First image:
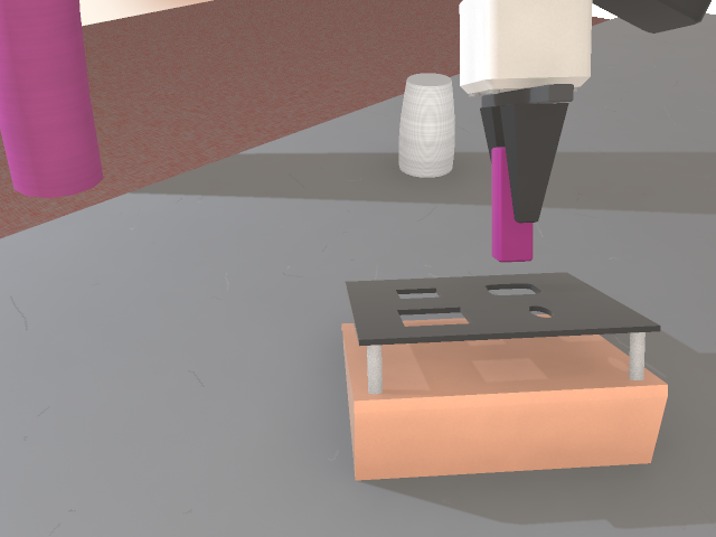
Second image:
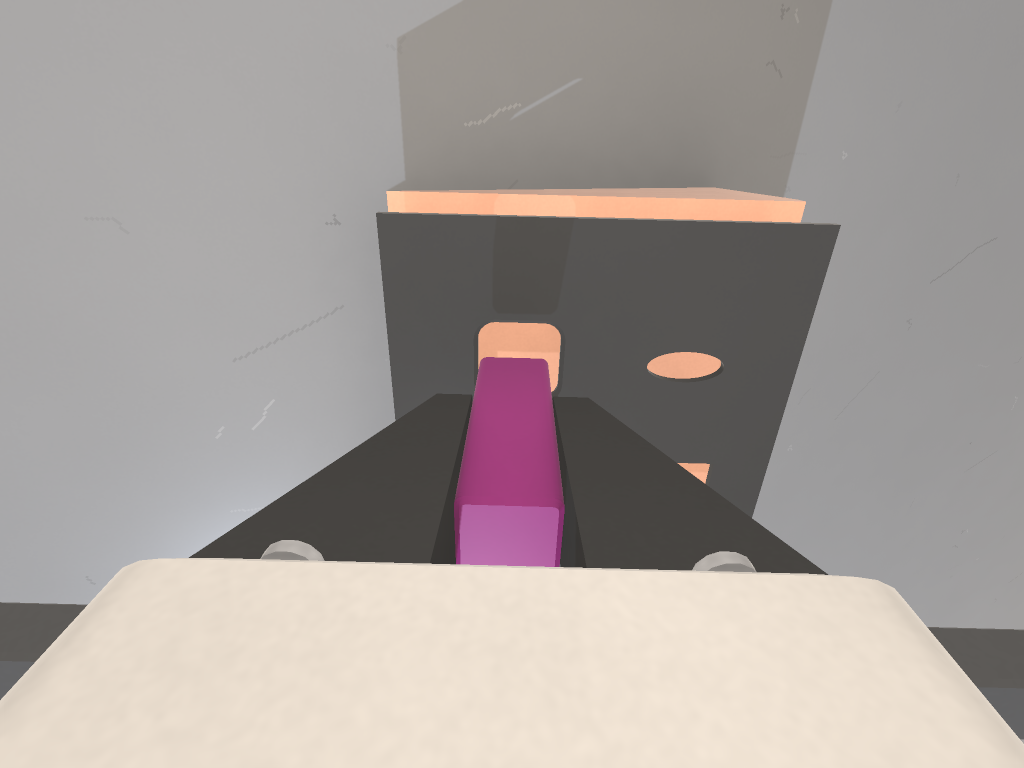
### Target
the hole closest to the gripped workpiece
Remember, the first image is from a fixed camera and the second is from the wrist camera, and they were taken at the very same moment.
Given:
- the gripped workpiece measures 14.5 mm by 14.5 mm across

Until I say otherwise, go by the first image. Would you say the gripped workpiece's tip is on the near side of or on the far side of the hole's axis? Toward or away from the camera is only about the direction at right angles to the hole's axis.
Far side

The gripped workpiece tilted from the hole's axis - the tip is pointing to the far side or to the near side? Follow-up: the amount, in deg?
Near side, 0.2°

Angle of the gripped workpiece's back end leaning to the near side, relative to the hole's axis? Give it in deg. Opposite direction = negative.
-0.2

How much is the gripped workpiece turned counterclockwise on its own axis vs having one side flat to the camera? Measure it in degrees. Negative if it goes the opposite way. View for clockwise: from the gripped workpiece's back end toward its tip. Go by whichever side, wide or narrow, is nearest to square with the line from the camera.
14.7

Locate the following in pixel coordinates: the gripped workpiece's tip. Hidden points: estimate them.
x=511, y=259

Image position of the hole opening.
x=512, y=289

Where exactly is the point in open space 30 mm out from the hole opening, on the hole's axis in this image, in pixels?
x=513, y=218

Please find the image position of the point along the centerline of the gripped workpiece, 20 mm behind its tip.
x=512, y=212

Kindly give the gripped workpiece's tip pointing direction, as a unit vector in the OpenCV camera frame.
[0.03, 0.98, 0.18]

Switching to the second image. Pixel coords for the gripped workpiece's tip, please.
x=513, y=386

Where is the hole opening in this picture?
x=518, y=363

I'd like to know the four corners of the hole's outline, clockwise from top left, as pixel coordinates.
x=477, y=323, x=562, y=325, x=557, y=400, x=478, y=398

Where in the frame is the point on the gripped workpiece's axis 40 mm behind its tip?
x=509, y=509

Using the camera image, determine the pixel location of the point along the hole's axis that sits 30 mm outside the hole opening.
x=518, y=428

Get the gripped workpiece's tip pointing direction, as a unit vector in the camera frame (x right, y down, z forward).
[0.02, -0.45, 0.90]

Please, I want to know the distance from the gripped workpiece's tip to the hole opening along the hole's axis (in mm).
13 mm

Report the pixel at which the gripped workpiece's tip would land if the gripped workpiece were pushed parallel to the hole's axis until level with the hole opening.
x=514, y=363

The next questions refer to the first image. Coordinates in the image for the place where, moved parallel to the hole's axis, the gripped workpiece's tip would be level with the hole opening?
x=511, y=288
